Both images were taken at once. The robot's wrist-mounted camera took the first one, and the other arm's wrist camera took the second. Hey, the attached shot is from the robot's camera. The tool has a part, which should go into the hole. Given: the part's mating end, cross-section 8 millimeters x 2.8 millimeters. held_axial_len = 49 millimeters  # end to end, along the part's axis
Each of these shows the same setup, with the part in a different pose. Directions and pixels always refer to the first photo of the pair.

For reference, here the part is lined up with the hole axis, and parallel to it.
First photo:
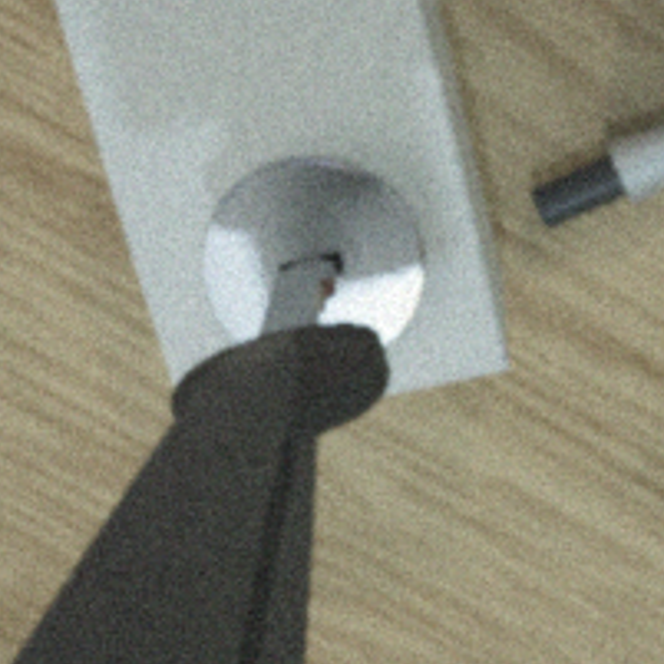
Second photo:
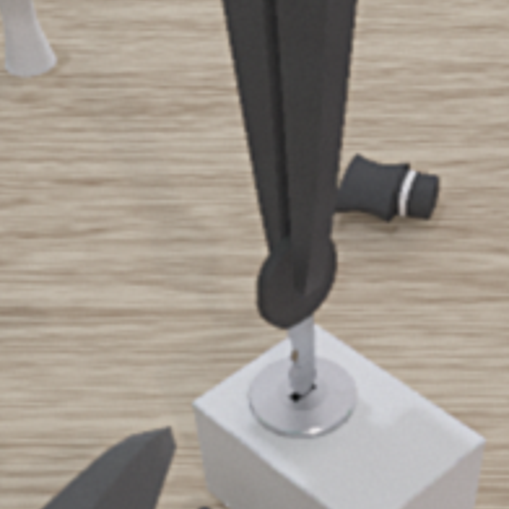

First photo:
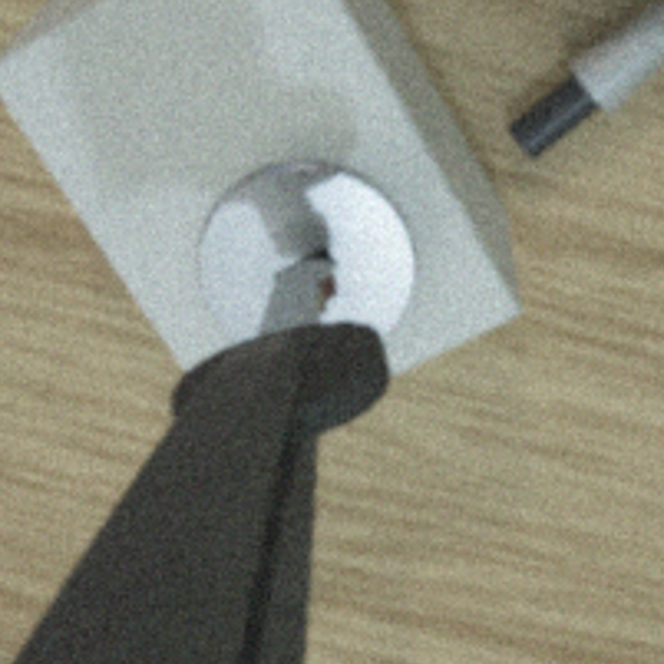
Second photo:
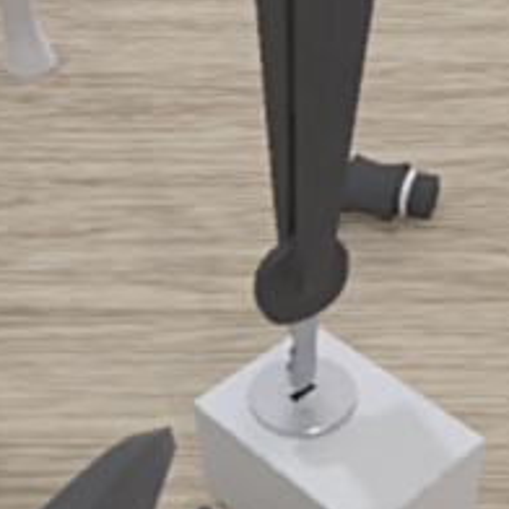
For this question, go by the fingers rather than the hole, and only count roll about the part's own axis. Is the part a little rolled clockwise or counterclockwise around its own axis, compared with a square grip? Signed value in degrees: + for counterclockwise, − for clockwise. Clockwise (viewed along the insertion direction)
0
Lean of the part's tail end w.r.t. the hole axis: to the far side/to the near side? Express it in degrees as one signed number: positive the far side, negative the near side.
-4
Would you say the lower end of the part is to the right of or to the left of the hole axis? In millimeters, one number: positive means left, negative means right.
-0.7
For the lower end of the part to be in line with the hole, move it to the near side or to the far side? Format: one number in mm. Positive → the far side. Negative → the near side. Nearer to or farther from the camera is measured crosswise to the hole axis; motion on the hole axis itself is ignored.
2.0
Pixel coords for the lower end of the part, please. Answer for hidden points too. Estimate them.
(311, 270)
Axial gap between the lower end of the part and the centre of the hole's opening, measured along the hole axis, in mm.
4.3 mm
